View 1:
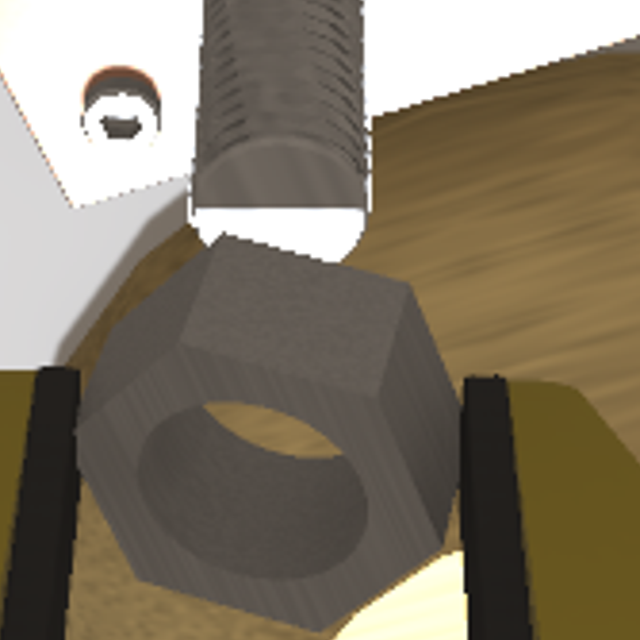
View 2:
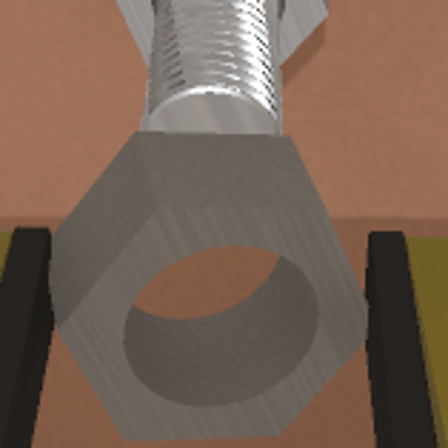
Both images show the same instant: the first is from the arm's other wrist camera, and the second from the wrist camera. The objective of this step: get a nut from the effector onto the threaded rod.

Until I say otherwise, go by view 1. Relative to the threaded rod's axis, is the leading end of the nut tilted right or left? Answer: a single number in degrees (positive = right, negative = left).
+13
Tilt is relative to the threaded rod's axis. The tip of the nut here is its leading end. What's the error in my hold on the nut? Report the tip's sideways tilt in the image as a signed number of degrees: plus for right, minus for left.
13°
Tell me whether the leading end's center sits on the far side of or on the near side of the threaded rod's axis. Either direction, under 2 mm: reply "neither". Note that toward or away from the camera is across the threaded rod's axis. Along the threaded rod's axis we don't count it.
neither
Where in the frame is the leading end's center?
(291, 372)
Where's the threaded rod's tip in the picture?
(280, 213)
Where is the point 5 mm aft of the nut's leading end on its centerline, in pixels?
(262, 460)
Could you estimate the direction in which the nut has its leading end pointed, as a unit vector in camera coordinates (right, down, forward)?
[0.23, -0.54, 0.81]
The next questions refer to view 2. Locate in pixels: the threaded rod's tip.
(211, 149)
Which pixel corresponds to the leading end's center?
(194, 244)
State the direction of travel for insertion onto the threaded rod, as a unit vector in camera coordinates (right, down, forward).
[-0.01, -0.52, 0.85]
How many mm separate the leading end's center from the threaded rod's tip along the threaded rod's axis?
9.6 mm
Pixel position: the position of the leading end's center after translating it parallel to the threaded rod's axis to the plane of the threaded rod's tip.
(200, 143)
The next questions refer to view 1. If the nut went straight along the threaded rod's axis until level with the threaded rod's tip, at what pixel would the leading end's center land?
(293, 221)
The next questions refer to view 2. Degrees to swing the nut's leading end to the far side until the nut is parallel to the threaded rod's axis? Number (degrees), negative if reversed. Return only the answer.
-1
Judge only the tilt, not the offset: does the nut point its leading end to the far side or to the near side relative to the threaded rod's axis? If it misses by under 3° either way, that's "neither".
neither
